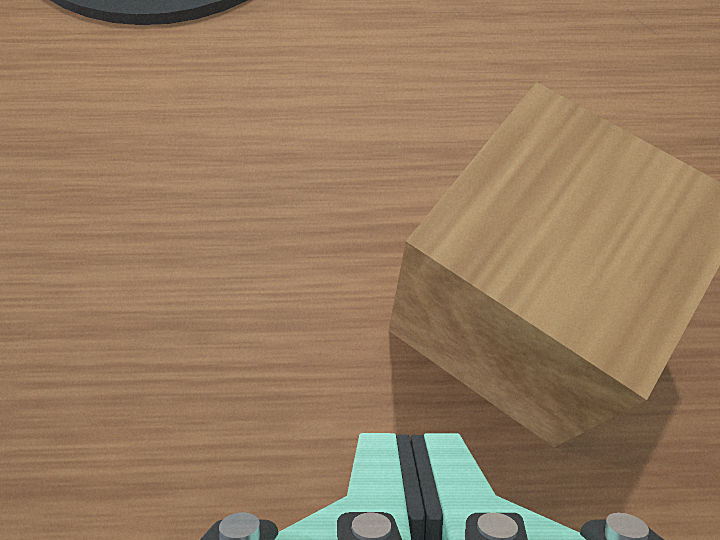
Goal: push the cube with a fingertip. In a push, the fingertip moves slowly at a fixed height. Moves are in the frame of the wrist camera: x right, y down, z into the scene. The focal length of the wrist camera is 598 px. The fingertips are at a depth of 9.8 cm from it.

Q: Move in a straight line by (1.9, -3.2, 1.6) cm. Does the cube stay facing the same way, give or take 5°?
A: No.

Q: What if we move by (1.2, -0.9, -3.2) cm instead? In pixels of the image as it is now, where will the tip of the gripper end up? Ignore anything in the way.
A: (544, 495)

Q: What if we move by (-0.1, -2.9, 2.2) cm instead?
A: (393, 292)

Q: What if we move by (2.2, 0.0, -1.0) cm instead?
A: (562, 498)
